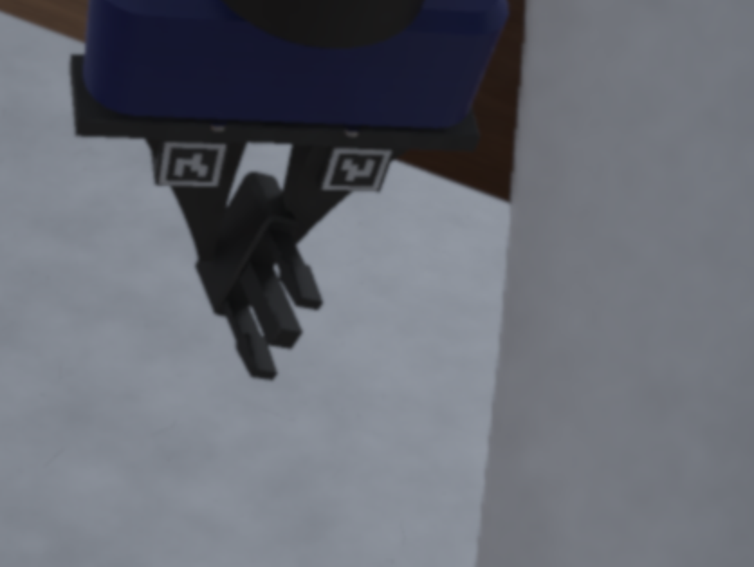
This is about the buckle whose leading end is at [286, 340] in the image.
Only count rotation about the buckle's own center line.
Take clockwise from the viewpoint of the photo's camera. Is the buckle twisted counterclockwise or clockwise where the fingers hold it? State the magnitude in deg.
Clockwise, 19°
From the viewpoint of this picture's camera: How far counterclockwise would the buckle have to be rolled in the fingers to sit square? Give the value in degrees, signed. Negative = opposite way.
19
